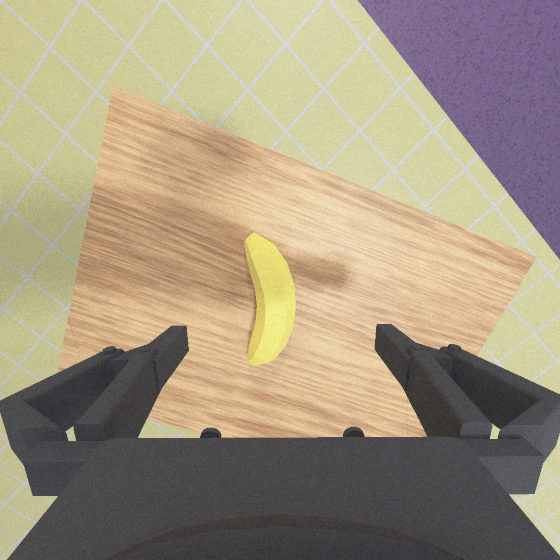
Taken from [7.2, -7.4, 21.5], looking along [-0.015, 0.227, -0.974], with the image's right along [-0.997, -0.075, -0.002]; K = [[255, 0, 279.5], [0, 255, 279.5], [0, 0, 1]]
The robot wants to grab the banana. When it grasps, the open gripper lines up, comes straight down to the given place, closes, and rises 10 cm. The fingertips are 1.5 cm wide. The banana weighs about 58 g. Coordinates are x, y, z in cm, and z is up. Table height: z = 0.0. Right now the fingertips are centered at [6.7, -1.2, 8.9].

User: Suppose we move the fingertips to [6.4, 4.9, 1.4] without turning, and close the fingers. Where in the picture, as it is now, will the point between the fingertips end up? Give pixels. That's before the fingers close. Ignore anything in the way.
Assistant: [278, 364]

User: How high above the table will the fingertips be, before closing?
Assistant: 1.4 cm

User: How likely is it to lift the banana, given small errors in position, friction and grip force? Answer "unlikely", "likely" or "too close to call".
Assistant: too close to call

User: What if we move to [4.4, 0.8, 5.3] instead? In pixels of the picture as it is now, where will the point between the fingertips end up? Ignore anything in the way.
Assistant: [312, 344]

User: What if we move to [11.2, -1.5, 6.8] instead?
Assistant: [207, 314]

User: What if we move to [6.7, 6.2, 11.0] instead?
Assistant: [270, 487]

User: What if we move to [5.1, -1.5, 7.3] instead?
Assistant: [308, 323]

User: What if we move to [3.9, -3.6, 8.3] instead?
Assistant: [336, 296]

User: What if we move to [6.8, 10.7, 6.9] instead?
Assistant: [268, 478]
